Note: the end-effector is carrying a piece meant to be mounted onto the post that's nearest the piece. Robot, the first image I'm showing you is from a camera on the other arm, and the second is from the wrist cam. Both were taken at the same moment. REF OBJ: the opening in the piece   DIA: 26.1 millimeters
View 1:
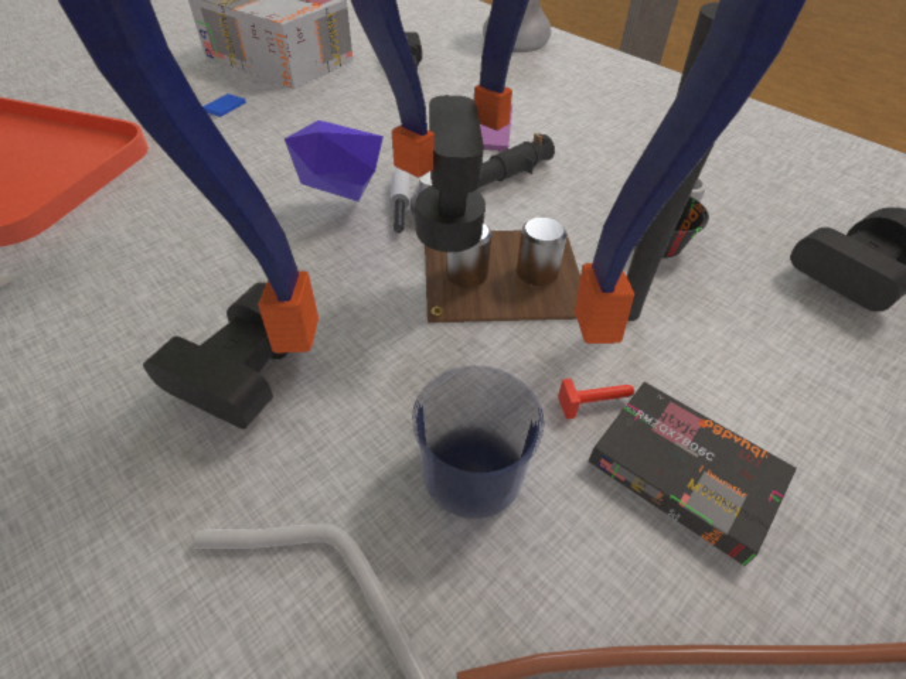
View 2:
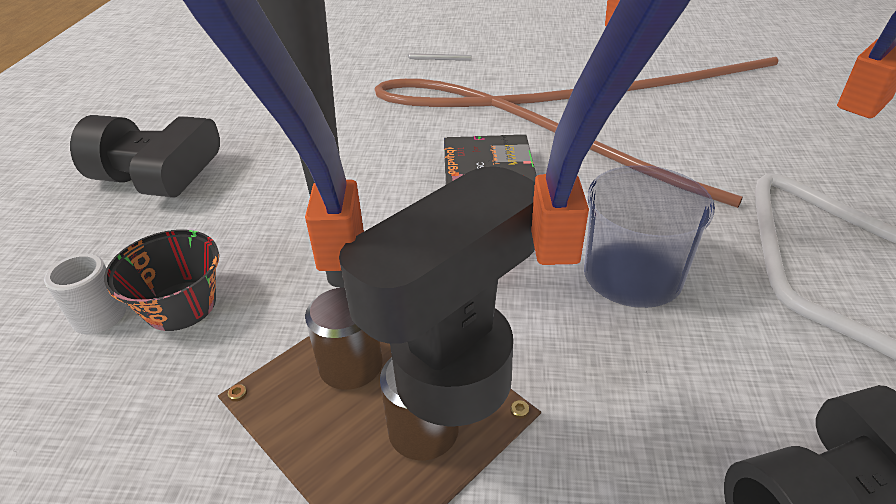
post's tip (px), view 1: (469, 230)
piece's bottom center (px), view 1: (449, 231)
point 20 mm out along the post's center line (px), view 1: (470, 197)
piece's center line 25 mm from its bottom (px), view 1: (451, 189)
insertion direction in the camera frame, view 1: [-0.02, 0.68, 0.74]
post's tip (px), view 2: (418, 372)
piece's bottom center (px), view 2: (453, 377)
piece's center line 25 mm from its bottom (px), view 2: (450, 319)
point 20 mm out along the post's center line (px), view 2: (414, 329)
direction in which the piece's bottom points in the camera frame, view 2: [0.04, 0.78, 0.63]
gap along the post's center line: 2.9 mm
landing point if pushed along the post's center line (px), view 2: (453, 383)
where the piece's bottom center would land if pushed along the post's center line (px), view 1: (449, 235)
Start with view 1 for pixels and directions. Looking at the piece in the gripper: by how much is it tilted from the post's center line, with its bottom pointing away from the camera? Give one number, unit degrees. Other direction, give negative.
0
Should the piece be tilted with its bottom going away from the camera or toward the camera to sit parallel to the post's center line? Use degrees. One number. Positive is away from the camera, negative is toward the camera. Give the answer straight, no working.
0
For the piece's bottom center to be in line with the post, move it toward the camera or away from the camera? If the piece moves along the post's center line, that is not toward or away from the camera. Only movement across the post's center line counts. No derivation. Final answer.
away
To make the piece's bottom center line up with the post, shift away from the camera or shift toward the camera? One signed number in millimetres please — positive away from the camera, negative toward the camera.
5.6
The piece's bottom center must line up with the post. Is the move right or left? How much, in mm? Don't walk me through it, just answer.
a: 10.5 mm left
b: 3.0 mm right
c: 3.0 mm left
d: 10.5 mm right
d
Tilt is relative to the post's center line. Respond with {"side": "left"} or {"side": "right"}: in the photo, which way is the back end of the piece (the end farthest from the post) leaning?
{"side": "right"}
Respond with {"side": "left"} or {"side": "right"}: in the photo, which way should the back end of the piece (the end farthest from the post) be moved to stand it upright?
{"side": "left"}
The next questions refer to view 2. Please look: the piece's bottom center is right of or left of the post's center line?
right
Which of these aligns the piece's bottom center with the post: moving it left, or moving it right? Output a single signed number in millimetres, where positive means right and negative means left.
-10.7
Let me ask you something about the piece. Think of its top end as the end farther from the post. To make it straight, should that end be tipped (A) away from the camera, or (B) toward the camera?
B
